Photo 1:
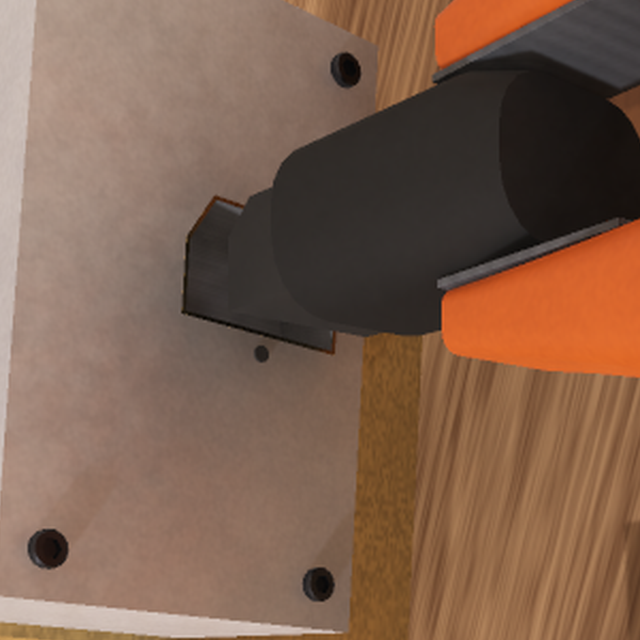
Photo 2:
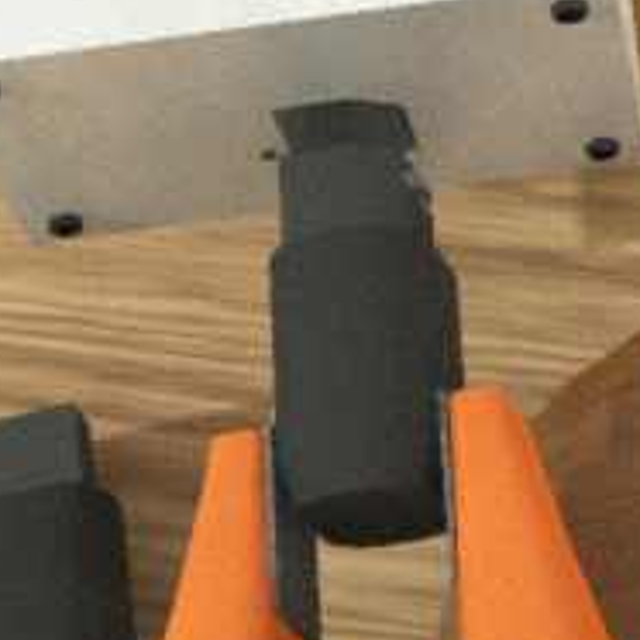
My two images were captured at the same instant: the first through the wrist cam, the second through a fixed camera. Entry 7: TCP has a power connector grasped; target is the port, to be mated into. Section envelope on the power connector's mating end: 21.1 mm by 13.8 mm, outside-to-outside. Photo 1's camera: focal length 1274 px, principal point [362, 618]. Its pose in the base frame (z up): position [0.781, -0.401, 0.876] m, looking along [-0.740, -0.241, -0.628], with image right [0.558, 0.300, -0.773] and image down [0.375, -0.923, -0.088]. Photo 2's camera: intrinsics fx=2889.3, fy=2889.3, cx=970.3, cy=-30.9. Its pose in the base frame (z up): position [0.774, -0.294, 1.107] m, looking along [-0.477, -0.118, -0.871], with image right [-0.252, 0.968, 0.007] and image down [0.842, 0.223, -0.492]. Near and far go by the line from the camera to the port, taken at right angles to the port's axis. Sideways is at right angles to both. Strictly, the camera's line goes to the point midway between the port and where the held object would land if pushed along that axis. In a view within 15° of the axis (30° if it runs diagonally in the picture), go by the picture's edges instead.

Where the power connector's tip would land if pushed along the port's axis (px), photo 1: [279, 275]
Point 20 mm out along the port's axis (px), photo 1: [370, 230]
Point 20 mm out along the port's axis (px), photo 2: [360, 293]
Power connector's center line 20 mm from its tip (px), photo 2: [368, 333]
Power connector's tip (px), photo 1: [298, 267]
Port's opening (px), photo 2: [351, 142]
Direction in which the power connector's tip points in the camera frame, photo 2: [-0.15, -0.88, 0.45]
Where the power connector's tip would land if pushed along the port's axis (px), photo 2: [358, 149]
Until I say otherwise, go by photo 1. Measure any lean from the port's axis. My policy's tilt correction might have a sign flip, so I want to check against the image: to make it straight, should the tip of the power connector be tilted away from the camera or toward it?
The tip should be tilted away from the camera.
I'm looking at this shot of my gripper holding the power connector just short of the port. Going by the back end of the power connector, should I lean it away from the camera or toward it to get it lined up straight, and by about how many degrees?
Toward the camera, 2°
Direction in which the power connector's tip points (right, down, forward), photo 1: [-0.66, 0.01, 0.75]
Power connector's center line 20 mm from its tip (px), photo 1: [414, 227]
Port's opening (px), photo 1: [265, 274]
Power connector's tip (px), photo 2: [359, 178]
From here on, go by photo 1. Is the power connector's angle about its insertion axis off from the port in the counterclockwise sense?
Yes.
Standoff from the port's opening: 3.9 mm
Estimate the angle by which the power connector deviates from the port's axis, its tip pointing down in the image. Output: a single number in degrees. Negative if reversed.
-2
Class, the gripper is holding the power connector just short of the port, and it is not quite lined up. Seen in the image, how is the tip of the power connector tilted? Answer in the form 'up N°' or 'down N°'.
up 2°
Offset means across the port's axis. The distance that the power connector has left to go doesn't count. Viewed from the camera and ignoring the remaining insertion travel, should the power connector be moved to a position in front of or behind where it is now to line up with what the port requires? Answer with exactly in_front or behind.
in_front
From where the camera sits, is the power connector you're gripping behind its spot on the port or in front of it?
Behind
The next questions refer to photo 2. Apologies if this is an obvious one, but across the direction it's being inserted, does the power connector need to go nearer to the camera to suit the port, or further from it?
nearer
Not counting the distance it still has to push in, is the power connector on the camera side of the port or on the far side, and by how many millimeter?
On the far side, 2.0 mm.
